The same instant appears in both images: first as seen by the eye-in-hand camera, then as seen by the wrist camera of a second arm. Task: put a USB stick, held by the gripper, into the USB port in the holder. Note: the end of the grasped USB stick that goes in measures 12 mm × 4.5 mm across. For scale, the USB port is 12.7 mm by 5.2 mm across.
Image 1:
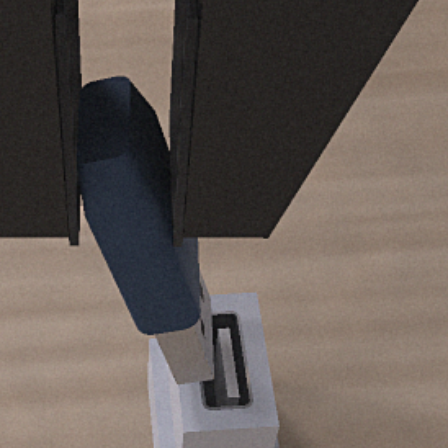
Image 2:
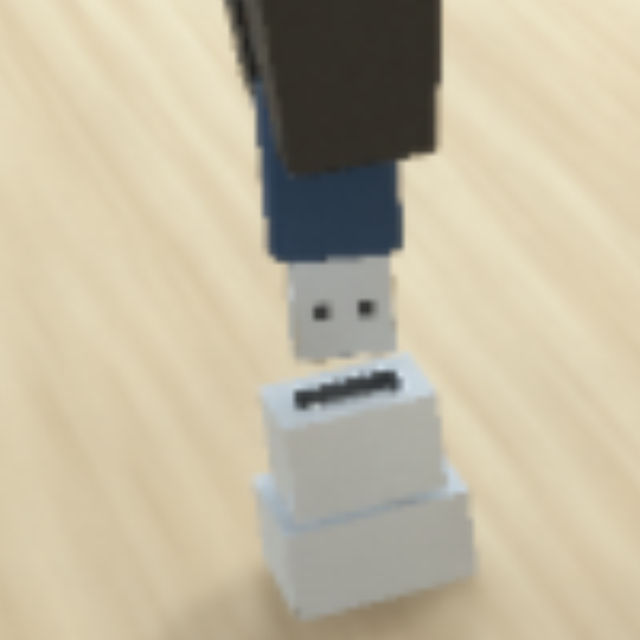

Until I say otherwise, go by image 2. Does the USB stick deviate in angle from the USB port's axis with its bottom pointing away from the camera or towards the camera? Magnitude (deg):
Towards, 17°

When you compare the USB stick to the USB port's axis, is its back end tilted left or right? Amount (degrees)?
Right, 3°

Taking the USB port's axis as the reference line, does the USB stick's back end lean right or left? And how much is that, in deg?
Right, 3°

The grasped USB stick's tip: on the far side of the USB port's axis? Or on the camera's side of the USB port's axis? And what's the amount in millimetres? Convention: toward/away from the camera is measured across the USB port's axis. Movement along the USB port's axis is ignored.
Far side, 3 mm

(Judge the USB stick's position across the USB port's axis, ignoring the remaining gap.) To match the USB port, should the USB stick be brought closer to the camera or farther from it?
Closer

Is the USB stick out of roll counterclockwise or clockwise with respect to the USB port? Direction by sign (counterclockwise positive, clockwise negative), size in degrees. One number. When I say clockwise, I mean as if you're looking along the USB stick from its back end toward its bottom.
-4

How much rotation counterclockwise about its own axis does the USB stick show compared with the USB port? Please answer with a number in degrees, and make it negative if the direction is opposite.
-4

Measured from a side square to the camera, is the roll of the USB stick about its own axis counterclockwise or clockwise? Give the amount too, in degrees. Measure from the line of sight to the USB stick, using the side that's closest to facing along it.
Unclear from this view: probably between 8° clockwise and 22° counterclockwise. I'd look again from closer, or from another side.

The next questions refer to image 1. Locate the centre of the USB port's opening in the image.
x=221, y=359

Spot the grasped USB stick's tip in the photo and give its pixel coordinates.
x=194, y=341

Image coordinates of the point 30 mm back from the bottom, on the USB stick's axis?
x=123, y=166

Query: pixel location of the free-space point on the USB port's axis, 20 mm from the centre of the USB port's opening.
x=235, y=263

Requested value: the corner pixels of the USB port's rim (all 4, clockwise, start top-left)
x=194, y=315, x=236, y=313, x=250, y=404, x=206, y=407

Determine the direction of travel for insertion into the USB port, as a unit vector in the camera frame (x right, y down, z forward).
[-0.01, 0.58, 0.82]

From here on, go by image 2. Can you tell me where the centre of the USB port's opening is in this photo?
x=347, y=390

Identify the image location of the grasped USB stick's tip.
x=344, y=354

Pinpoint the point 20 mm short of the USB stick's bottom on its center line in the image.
x=330, y=186

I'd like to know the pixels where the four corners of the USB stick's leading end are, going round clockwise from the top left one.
x=290, y=356, x=390, y=346, x=398, y=352, x=297, y=363

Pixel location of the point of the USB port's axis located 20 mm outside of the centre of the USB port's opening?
x=327, y=238

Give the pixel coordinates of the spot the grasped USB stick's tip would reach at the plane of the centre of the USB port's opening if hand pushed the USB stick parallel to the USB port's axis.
x=347, y=375

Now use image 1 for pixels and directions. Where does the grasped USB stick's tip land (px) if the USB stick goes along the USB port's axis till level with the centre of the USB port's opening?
x=193, y=353

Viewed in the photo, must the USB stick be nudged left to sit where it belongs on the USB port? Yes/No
No

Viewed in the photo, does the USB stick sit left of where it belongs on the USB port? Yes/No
Yes
